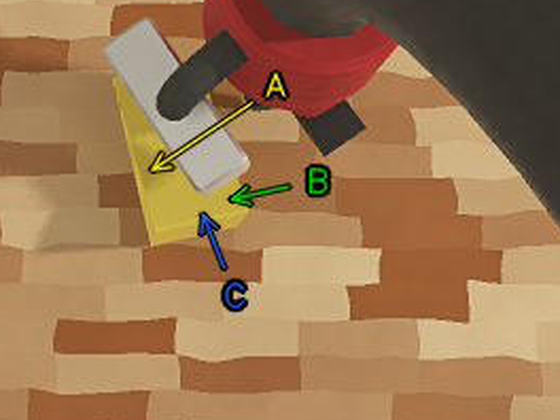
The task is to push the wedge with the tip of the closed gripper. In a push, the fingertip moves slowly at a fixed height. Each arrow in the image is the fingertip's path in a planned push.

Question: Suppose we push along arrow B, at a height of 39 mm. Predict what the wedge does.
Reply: It slides, and turns clockwise by about 10° (seen from above).
